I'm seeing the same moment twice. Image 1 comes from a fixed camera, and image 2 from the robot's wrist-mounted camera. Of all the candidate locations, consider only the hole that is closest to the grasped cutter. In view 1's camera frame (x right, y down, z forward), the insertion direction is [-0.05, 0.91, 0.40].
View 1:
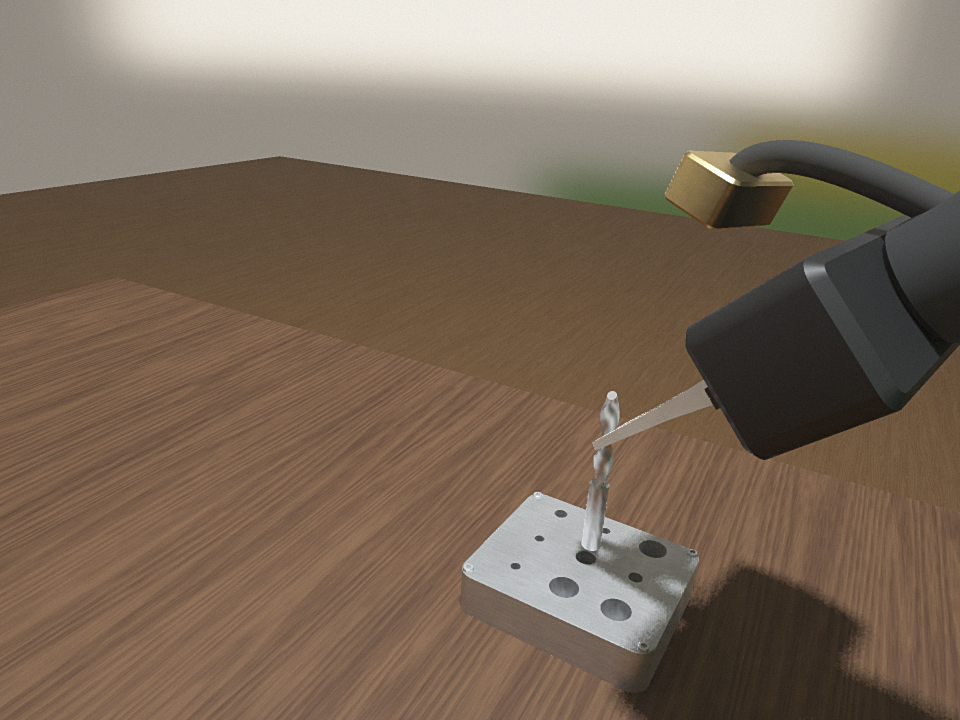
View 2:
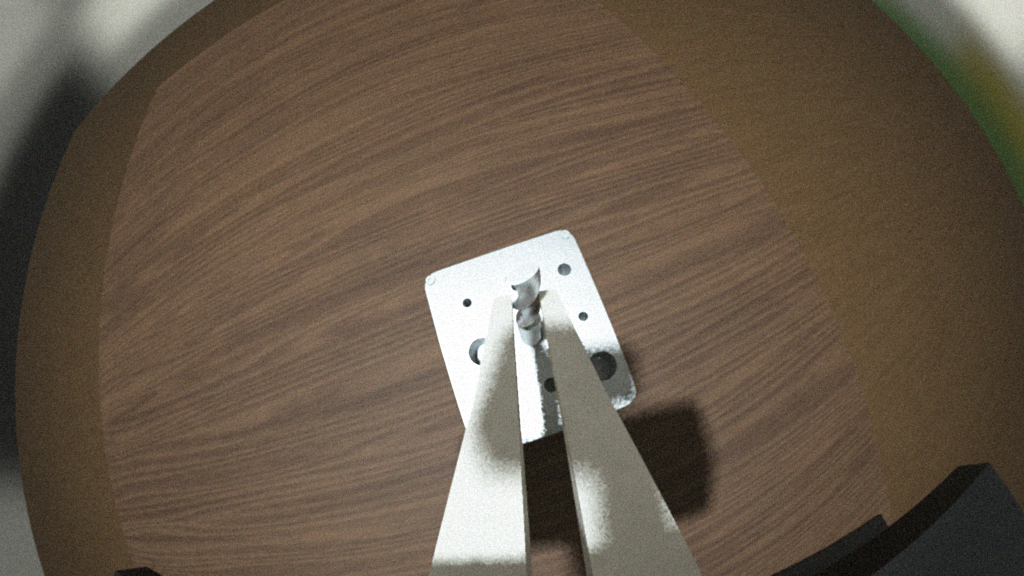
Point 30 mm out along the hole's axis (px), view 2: [532, 323]
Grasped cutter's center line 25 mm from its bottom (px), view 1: [595, 513]
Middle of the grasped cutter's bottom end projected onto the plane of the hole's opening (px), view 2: [530, 340]
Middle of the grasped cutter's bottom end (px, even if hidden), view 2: [530, 336]
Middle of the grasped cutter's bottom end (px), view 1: [590, 546]
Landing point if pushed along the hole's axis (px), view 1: [588, 561]
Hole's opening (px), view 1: [585, 557]
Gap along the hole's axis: 11.7 mm
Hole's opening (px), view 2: [533, 334]
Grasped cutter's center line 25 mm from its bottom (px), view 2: [529, 327]
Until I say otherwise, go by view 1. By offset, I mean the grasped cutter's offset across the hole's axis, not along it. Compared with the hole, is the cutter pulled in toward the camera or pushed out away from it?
Pulled in
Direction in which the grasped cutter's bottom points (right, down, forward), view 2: [0.07, 0.31, 0.95]
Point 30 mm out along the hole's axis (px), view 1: [591, 518]
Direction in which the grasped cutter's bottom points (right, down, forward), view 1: [-0.05, 0.91, 0.40]
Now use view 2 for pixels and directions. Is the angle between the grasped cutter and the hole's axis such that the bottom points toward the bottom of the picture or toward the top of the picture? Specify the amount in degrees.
0°
